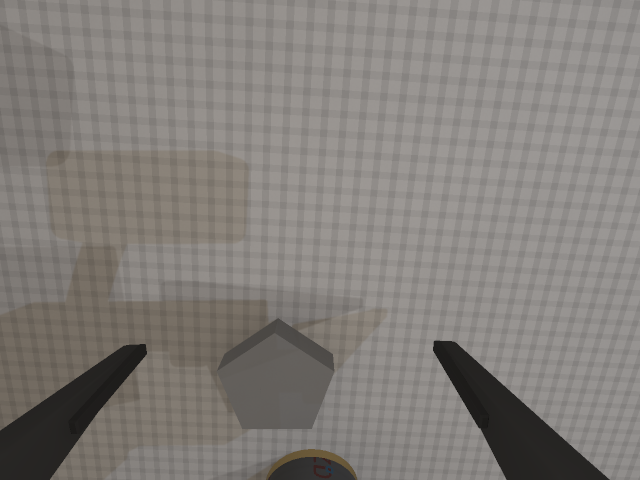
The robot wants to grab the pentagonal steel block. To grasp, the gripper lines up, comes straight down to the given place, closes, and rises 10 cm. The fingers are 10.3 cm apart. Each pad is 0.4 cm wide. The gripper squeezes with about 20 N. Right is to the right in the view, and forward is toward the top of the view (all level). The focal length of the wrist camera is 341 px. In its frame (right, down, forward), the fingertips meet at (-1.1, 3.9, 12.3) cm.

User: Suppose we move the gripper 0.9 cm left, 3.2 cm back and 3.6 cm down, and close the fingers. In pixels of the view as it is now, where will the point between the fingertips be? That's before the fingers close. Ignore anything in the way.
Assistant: (278, 365)

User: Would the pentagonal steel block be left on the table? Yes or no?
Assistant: No
